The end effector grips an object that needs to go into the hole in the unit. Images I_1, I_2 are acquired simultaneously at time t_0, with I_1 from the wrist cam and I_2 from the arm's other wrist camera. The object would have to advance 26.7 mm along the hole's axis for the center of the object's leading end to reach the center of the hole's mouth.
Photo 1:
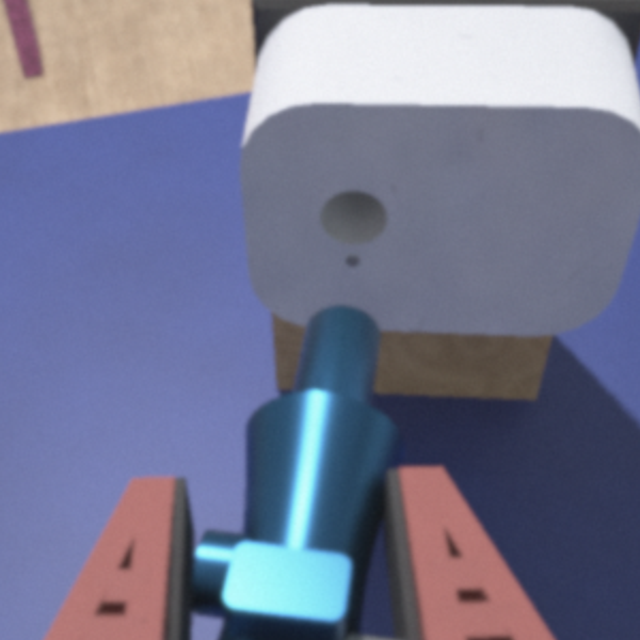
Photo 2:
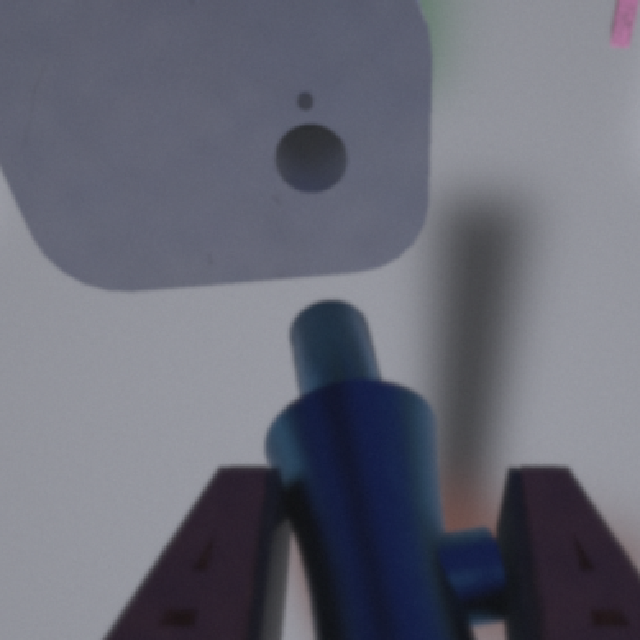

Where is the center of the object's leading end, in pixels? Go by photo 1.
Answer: (343, 331)

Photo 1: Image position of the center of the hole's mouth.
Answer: (353, 218)

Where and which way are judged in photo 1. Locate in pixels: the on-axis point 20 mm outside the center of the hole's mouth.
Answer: (346, 321)

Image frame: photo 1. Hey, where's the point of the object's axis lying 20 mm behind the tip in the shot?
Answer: (320, 467)

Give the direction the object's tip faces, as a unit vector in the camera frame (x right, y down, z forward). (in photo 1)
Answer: [0.16, -0.78, 0.60]

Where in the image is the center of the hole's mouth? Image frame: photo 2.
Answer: (311, 159)

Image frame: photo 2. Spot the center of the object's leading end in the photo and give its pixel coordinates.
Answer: (328, 330)

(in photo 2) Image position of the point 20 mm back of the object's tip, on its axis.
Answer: (357, 466)

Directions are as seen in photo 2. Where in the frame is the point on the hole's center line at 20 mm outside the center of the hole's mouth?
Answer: (320, 254)

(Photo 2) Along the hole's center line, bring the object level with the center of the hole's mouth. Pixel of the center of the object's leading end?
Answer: (315, 196)

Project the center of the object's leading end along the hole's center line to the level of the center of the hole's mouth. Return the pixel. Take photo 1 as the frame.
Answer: (354, 187)

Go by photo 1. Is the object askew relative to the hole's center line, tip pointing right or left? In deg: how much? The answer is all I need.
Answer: Right, 4°

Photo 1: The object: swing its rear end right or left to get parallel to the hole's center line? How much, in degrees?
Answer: Right, 4°

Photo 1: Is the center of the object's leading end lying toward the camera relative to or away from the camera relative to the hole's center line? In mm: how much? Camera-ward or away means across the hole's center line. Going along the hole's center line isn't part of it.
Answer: Toward, 5 mm

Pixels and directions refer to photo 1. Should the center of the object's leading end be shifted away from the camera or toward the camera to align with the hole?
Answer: Away

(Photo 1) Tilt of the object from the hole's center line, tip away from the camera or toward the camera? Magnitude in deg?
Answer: 0°

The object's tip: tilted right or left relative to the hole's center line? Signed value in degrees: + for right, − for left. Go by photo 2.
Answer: -4

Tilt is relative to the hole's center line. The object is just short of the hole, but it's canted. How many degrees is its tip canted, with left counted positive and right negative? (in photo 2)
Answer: +4°
